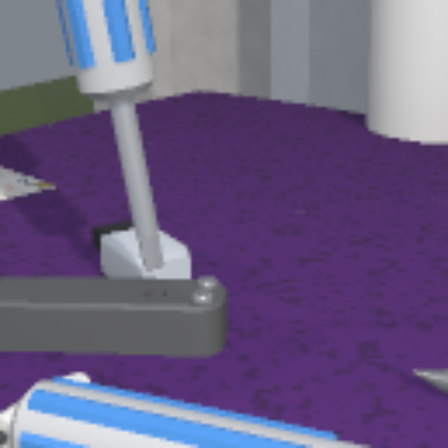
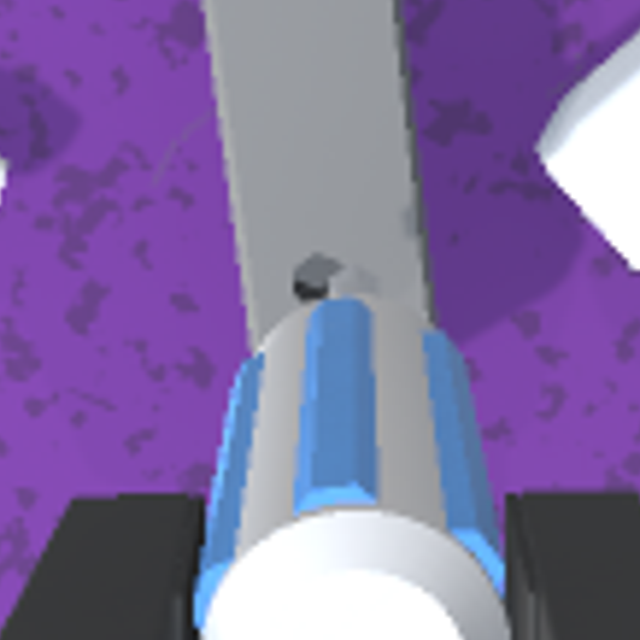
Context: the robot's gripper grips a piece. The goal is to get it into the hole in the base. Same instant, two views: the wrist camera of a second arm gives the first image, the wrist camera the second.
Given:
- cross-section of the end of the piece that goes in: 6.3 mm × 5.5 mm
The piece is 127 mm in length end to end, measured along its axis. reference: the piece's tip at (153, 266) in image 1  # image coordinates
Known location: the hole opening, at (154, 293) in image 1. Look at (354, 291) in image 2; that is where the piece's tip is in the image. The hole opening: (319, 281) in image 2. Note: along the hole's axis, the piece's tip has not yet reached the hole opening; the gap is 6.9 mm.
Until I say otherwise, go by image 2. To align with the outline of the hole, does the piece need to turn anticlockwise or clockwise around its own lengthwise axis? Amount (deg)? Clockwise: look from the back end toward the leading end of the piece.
anticlockwise, 6°
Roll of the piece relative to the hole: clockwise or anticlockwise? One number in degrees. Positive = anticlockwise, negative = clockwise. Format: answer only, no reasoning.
-6
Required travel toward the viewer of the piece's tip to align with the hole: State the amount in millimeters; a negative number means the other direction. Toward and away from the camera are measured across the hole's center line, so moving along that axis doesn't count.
0
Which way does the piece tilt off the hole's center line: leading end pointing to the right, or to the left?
right
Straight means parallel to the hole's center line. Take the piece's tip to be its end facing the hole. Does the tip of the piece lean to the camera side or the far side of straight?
It leans to the far side, by 7°.
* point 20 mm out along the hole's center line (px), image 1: (151, 225)
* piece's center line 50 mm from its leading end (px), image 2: (354, 395)
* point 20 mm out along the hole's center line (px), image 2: (329, 339)
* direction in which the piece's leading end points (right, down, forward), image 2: [-0.04, -0.24, 0.97]
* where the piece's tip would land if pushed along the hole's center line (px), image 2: (350, 272)
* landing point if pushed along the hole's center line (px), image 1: (154, 288)
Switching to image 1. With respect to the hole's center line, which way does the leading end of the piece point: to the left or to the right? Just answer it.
right
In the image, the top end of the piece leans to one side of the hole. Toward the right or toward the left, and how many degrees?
Toward the left, 8°
